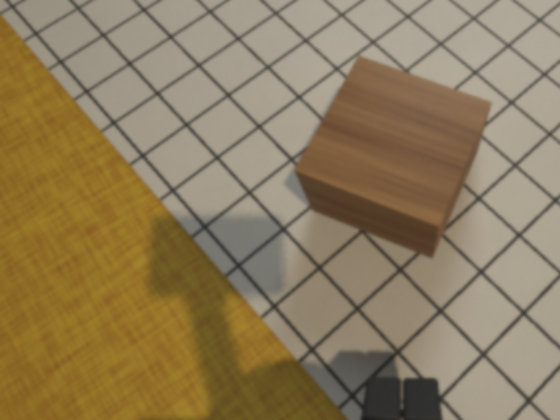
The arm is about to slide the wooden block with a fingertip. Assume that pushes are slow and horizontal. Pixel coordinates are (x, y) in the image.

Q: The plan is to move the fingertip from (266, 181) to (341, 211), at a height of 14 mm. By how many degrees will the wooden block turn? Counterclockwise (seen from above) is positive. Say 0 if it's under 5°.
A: 28

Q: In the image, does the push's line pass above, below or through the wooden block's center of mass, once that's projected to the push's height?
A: Below it

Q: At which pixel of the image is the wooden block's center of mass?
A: (396, 159)

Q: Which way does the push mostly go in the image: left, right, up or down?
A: right
